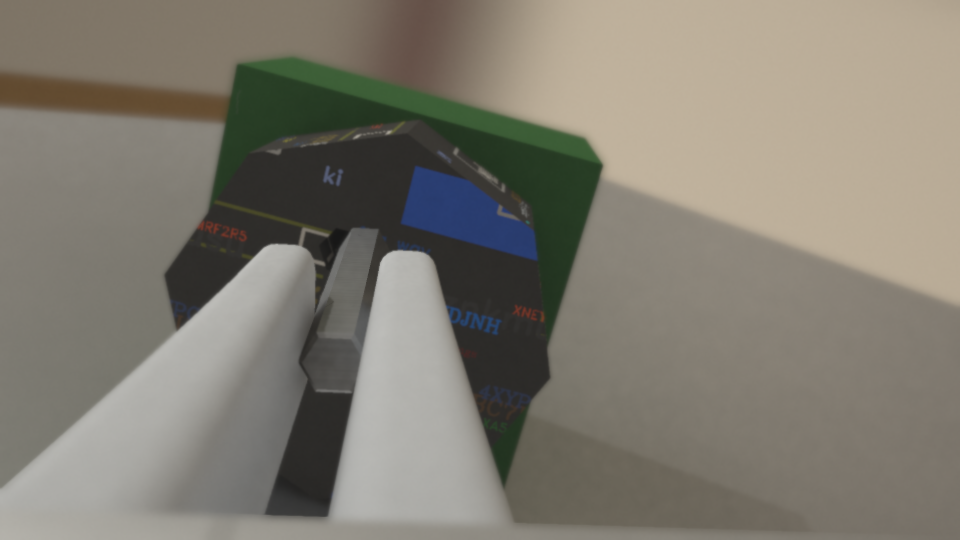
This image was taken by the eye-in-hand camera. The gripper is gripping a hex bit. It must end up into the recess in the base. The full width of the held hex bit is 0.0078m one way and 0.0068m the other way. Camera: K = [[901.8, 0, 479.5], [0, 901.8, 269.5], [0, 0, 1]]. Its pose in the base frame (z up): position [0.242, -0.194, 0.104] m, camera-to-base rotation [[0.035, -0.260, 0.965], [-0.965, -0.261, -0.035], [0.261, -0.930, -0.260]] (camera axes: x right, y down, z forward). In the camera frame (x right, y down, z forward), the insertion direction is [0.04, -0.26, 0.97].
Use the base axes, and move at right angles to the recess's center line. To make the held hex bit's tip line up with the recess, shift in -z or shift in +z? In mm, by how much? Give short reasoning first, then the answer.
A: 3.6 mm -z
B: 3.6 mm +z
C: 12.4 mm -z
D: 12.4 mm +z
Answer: Move right ≈ -4.8 mm, along [0.00, -0.97, 0.26]
Move down in the image ≈ 2.4 mm, along [0.00, -0.26, -0.97]
z: -4.8 × 0.26 + 2.4 × -0.97 = -3.6 mm
Final answer: A
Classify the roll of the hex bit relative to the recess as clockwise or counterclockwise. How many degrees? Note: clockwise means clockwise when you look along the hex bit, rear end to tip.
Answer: Counterclockwise, 11°
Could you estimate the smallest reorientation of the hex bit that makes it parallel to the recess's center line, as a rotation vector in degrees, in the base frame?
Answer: [0, 0, -5]
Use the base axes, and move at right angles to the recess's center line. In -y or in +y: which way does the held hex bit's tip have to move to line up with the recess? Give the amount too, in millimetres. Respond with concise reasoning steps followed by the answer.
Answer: Move right ≈ -4.8 mm, along [0.00, -0.97, 0.26]
Move down in the image ≈ 2.4 mm, along [0.00, -0.26, -0.97]
y: -4.8 × -0.97 + 2.4 × -0.26 = 4.0 mm
Final answer: +y, 4.0 mm
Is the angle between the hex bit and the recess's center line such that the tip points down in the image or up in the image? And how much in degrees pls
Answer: Up, 1°
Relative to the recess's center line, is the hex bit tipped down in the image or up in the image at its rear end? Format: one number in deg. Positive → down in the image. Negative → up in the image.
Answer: 1
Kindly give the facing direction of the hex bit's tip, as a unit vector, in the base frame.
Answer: [1.00, 0.09, 0.00]
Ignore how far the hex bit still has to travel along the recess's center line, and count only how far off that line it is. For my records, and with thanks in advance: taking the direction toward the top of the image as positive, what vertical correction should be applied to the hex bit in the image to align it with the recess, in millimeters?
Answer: -2.4 mm
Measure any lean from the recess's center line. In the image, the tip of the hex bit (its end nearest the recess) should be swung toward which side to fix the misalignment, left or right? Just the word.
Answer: right
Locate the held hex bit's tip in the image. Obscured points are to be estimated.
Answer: [365, 249]
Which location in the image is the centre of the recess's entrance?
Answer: [343, 252]
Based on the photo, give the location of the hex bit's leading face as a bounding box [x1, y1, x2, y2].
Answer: [344, 230, 385, 267]
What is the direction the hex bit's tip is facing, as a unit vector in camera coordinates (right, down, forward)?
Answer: [-0.05, -0.28, 0.96]
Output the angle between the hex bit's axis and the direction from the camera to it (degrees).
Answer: 16°
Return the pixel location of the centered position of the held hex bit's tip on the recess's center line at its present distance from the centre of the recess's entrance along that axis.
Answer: [335, 263]
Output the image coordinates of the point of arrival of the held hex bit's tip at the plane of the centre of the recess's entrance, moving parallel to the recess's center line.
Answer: [372, 238]
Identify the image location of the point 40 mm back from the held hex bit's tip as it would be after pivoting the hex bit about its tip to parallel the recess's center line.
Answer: [309, 333]
